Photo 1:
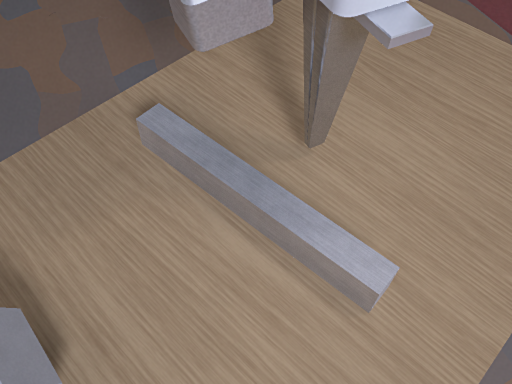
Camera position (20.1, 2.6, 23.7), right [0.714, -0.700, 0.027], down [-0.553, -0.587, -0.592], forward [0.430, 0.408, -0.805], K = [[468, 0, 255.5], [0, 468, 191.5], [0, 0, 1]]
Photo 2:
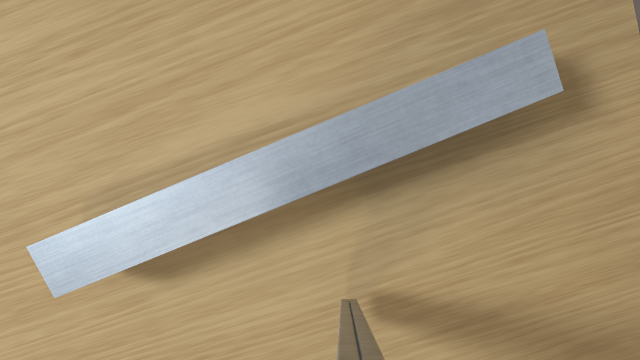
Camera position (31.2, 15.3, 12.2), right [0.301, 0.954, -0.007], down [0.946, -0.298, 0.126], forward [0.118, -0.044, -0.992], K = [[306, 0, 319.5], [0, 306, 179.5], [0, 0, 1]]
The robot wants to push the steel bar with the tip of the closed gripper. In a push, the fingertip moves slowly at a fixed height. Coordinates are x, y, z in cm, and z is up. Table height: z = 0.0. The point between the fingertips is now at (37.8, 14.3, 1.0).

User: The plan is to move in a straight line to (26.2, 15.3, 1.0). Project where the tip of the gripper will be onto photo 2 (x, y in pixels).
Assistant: (278, 1)

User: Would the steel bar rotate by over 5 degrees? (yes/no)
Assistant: yes
